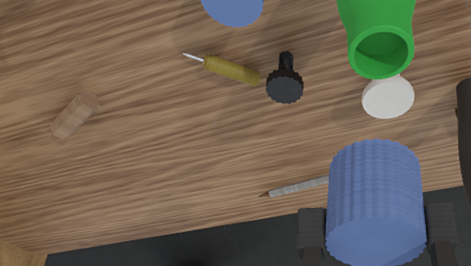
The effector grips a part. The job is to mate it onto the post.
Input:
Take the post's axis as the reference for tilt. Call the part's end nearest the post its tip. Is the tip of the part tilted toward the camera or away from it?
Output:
away
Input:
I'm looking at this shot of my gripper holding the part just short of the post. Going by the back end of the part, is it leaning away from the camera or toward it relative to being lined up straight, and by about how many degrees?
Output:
Toward the camera, 6°
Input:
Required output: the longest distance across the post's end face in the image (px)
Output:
65
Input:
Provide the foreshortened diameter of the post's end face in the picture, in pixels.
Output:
51
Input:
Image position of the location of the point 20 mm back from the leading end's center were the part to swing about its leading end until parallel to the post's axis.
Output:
(377, 220)
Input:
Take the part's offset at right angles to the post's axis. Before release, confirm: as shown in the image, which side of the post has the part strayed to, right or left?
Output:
Left
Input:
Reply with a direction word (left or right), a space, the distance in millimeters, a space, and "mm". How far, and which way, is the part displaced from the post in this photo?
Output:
left 6.0 mm
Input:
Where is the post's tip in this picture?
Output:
(381, 55)
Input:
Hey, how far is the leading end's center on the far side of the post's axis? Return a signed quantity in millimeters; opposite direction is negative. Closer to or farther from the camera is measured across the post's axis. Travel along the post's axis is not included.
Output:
2.3
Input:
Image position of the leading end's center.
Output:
(374, 170)
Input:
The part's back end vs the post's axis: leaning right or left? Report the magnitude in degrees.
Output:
2 deg left
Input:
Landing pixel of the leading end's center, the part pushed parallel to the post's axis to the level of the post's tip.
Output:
(366, 61)
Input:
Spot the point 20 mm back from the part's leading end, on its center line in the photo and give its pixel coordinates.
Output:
(374, 217)
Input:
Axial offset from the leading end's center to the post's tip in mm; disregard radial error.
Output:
54.2 mm
